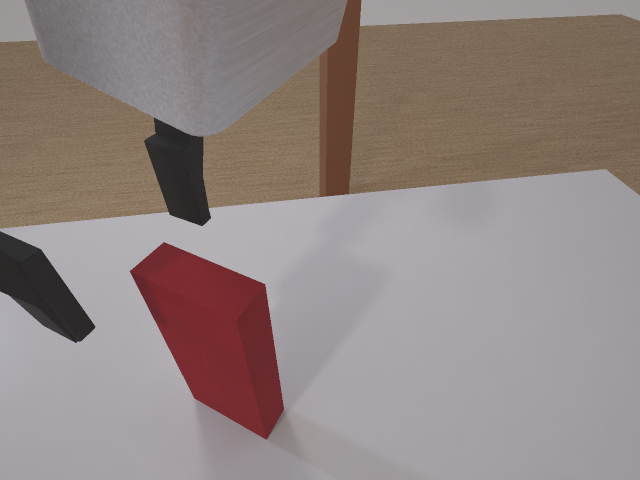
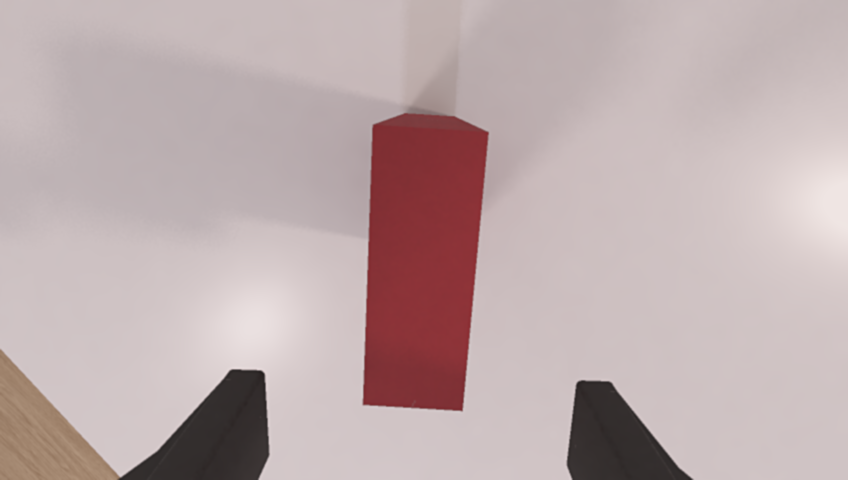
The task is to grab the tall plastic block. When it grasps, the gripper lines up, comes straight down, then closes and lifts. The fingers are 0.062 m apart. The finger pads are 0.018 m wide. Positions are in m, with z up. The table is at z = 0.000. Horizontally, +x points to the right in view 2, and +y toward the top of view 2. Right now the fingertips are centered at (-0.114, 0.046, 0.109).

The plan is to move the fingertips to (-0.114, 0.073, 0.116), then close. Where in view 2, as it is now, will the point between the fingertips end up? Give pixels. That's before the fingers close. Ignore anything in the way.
(417, 306)

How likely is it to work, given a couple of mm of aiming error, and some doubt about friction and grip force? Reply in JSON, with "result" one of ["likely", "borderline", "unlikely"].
{"result": "borderline"}

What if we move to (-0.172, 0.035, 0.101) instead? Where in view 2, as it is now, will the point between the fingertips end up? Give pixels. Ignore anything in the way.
(166, 436)
